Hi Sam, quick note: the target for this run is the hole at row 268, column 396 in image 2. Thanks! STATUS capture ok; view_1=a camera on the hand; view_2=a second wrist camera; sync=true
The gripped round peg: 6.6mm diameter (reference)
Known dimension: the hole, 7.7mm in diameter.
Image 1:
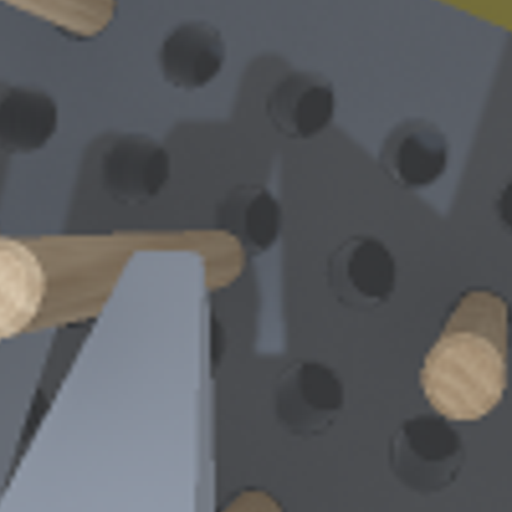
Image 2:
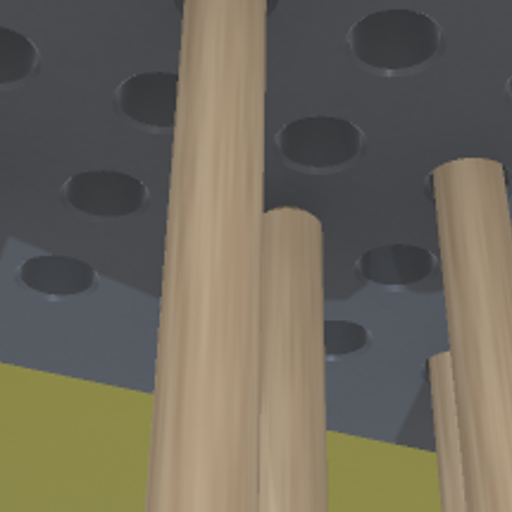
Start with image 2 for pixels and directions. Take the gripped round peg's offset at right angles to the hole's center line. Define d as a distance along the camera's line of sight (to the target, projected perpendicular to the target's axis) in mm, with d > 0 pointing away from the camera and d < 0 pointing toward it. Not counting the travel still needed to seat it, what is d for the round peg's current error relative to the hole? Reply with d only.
-11.1

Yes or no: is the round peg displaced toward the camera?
Yes

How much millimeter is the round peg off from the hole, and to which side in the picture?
10.5 mm to the left

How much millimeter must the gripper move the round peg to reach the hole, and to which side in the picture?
10.5 mm to the right

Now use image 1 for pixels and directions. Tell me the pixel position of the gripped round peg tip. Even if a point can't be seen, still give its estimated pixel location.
(217,259)

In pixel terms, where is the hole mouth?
(134,169)

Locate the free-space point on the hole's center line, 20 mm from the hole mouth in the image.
(82,162)

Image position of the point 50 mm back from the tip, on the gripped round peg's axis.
(84,276)

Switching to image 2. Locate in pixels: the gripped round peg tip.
(286,222)

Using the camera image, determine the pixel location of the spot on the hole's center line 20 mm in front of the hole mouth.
(410,473)

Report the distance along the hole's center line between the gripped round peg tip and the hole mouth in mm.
1.5 mm

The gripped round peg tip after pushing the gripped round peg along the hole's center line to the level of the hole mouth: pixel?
(286,207)

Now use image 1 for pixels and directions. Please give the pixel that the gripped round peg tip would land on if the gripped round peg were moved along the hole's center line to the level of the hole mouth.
(220,258)
